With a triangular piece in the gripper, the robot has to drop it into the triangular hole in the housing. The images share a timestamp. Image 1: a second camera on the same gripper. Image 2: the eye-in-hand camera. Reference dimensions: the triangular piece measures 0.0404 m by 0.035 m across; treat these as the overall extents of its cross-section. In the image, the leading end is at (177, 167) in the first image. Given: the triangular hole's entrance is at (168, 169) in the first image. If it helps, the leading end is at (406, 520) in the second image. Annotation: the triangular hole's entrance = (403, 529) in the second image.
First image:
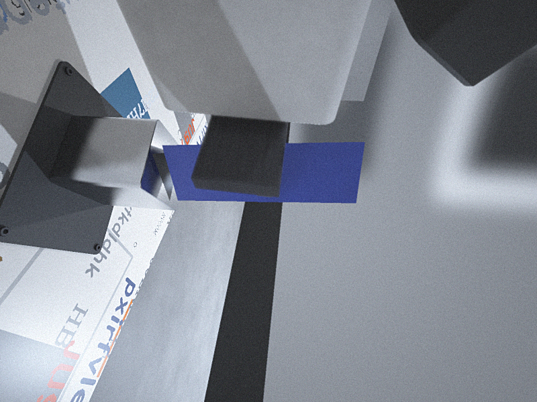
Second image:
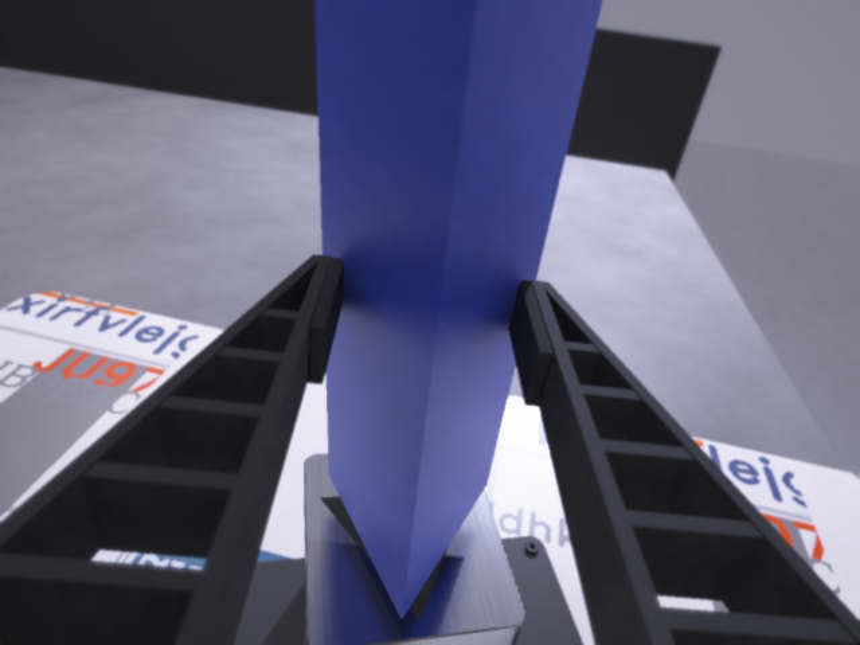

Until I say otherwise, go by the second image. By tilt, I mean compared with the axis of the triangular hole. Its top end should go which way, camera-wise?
Away from the camera.
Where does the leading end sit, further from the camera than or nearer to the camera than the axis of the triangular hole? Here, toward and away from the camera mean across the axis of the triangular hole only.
Nearer
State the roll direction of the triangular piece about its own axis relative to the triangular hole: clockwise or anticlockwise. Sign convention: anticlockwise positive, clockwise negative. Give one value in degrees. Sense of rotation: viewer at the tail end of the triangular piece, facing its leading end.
-11
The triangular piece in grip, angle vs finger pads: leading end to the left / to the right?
Right
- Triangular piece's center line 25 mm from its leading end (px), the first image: (212, 167)
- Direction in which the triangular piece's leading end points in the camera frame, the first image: [-0.99, -0.02, 0.14]
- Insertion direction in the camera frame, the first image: [-0.99, -0.07, 0.09]
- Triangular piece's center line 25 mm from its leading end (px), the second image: (413, 452)
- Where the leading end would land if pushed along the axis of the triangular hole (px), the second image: (403, 541)
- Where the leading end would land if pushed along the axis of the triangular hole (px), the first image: (166, 166)
